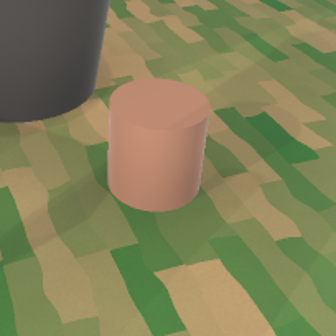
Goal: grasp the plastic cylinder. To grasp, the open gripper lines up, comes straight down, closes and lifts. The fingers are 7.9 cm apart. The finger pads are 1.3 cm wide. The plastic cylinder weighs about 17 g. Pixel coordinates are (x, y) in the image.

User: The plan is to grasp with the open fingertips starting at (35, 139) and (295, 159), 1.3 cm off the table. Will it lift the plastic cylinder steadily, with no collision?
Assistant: Yes.
